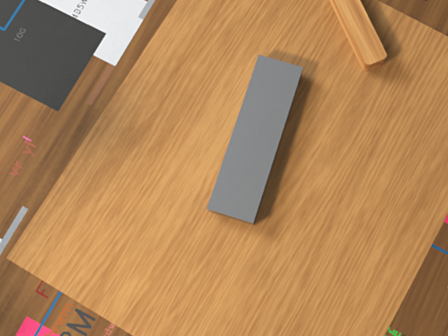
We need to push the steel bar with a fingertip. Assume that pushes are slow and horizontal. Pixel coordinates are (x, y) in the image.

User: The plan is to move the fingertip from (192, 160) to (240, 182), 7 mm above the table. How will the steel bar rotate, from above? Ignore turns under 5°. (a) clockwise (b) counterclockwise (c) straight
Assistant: b
